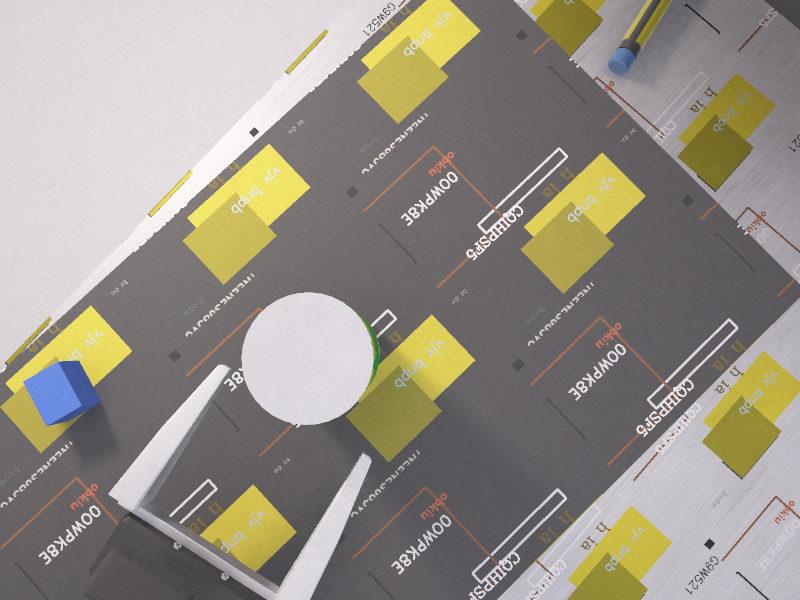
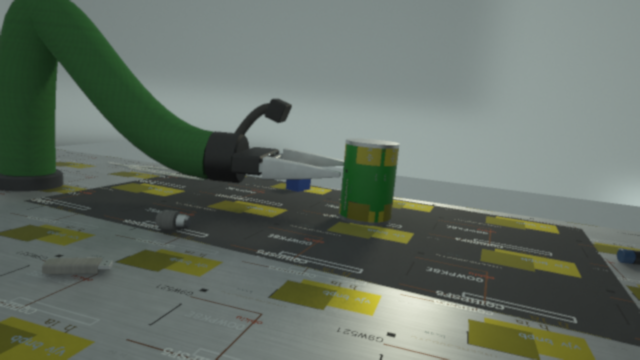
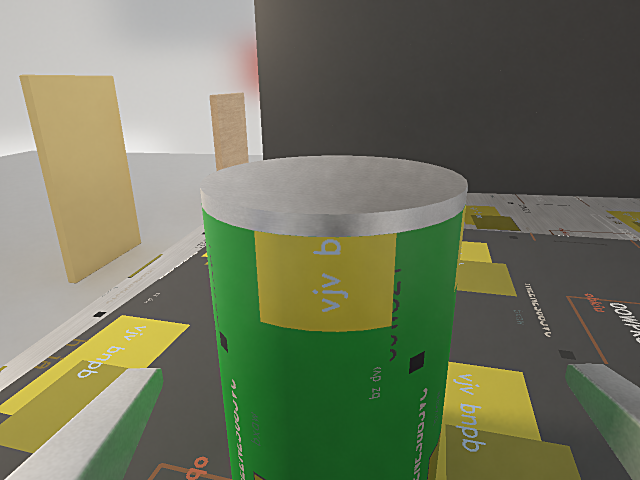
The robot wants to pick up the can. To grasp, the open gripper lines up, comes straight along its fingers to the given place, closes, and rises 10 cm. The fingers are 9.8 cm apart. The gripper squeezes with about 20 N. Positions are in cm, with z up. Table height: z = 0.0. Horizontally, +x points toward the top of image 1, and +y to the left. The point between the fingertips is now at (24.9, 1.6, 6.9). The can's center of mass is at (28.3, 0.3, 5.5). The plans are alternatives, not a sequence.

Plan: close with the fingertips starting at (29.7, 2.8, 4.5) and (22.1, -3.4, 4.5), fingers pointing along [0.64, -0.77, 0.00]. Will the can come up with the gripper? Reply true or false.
false

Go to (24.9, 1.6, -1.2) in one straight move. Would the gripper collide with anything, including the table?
Yes

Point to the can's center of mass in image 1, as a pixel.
(321, 355)

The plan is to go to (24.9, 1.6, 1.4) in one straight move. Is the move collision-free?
No.

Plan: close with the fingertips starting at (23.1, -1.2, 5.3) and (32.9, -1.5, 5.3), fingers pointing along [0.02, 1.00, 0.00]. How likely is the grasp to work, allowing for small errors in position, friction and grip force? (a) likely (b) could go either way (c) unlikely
b

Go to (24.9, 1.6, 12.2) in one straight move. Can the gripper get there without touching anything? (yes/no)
yes
